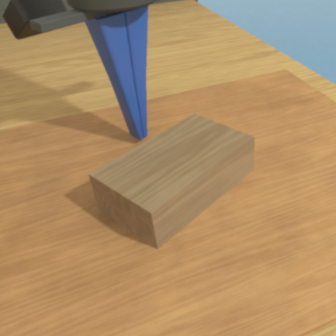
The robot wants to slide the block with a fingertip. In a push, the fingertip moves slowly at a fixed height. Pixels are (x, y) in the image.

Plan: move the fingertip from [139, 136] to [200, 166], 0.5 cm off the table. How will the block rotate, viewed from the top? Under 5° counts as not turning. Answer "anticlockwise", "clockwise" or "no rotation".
clockwise
